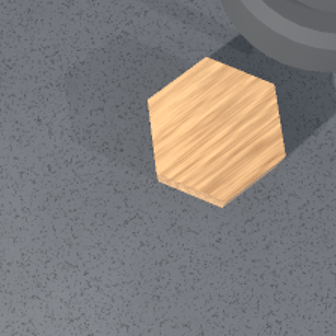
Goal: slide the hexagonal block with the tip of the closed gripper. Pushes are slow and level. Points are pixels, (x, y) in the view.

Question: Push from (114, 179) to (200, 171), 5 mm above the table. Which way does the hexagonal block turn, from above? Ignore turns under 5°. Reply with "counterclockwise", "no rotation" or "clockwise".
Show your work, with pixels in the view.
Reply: In the view, it goes mostly right.
The center of mass is at (214, 134). Projected to the push's height, it's at (213, 138).
The push's line passes below the center of mass.
Pushing right, below the center of mass, turns it counterclockwise.
Answer: counterclockwise
